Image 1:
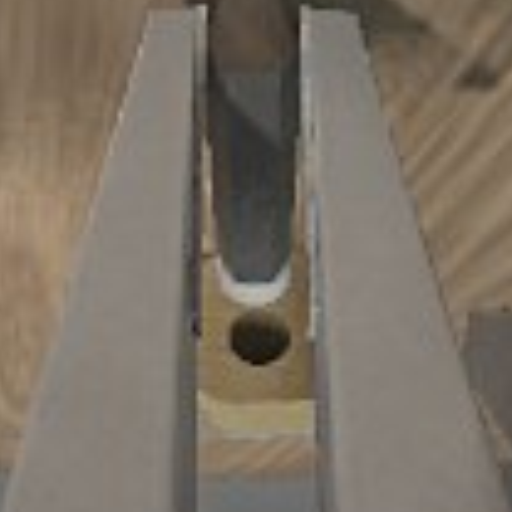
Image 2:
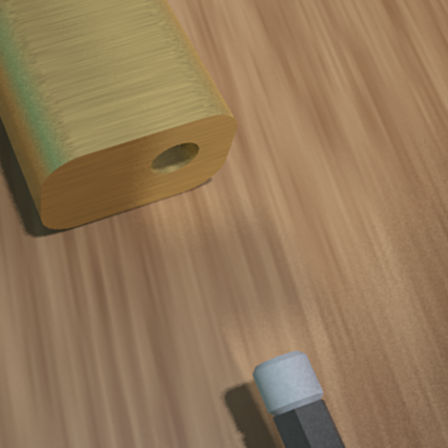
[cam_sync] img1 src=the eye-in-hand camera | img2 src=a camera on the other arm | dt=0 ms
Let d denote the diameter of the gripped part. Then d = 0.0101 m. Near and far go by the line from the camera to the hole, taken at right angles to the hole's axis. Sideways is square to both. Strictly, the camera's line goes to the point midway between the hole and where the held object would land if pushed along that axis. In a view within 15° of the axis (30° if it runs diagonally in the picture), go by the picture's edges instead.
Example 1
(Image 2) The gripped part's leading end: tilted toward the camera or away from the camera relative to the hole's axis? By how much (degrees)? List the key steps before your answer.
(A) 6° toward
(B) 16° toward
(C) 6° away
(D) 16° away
If it were straight, the gripped part would be seen about 79° from end-on
It's seen about 85° from end-on
Its tail end leans 85 - 79 = 6° away from the camera, so its leading end points toward the camera
Final answer: A
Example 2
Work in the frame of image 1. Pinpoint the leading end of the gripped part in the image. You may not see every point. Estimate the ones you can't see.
(253, 276)
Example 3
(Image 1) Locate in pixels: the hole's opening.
(259, 337)
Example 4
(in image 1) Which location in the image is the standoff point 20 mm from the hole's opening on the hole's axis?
(256, 313)
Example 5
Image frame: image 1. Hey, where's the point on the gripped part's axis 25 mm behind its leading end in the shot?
(253, 207)
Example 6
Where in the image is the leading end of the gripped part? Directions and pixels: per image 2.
(276, 359)
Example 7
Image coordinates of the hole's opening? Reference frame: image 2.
(174, 158)
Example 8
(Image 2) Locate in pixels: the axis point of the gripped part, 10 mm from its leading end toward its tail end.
(301, 414)
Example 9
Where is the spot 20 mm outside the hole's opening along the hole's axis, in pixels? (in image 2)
(217, 242)
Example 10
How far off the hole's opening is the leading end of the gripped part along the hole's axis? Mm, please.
44.2 mm
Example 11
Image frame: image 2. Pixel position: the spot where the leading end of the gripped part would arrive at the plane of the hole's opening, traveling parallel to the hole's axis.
(174, 158)
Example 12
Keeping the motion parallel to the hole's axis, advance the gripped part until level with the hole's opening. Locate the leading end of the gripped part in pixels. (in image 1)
(259, 337)
